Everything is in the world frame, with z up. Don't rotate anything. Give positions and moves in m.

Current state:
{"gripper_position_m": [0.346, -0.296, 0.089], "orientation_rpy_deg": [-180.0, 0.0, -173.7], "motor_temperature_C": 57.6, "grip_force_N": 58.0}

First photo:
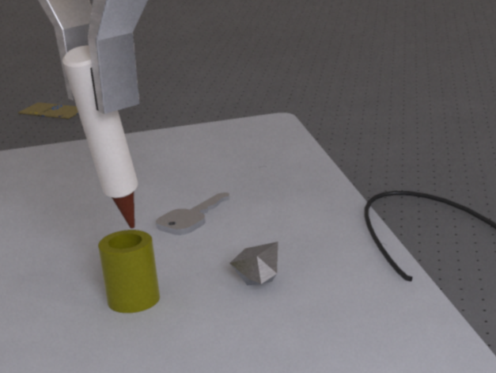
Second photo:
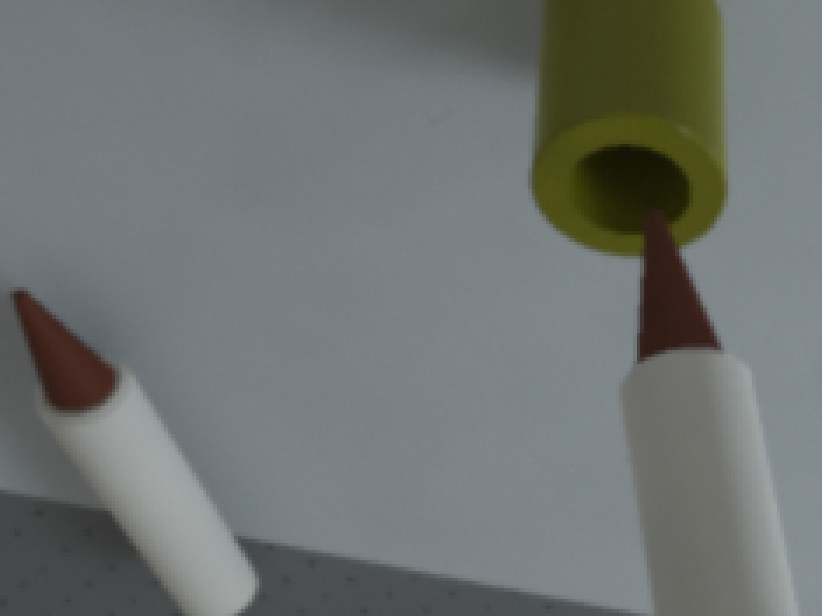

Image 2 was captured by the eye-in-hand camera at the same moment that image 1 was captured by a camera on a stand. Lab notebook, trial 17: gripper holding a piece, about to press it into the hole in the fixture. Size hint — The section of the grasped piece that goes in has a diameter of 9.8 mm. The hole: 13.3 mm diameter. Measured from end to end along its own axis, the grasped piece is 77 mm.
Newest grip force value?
58.0 N
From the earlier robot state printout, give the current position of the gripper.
[0.346, -0.296, 0.089]
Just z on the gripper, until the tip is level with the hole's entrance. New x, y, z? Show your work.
Now at [0.346, -0.296, 0.089]
Move by [0.000, 0.000, -0.006]
x: 0.346 + 0.000 = 0.346
y: -0.296 + 0.000 = -0.296
z: 0.089 - 0.006 = 0.083
So: [0.346, -0.296, 0.083]
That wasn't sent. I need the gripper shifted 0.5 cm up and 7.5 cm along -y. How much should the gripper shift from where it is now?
[0.000, -0.075, 0.005]
